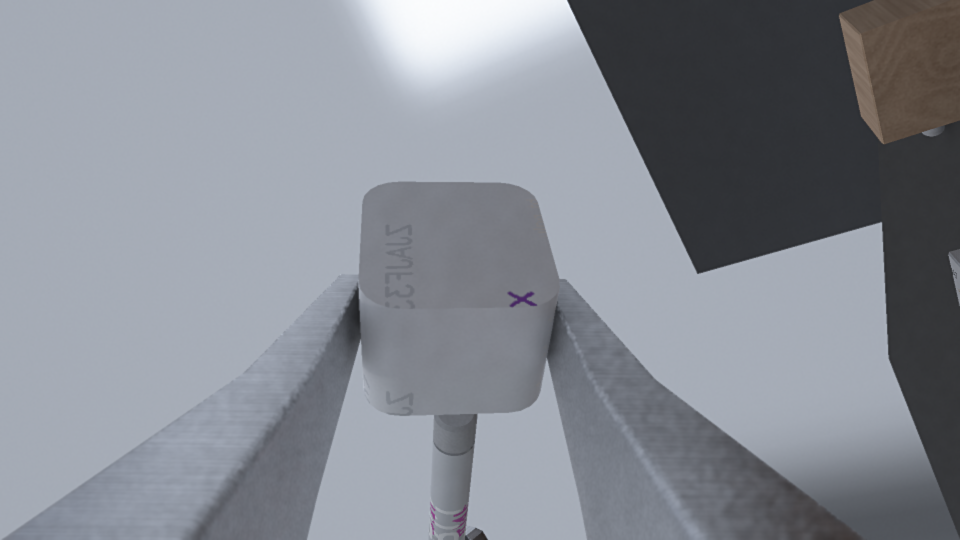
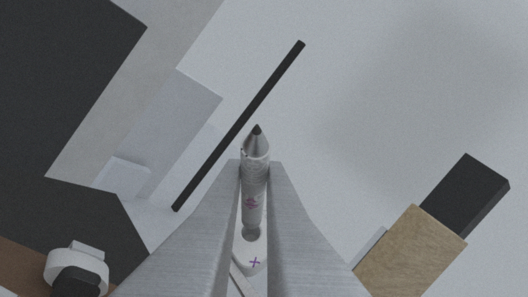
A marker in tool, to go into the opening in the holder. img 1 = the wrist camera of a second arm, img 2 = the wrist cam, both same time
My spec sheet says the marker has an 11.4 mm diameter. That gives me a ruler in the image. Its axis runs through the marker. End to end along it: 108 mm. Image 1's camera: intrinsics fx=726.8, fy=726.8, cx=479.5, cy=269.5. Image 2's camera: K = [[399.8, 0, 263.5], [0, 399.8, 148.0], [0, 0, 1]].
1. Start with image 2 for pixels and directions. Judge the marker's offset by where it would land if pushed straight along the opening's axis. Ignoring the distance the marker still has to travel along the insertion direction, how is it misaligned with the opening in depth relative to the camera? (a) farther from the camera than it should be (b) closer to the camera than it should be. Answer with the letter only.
a
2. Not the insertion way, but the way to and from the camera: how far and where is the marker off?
0.9 mm too far from the camera
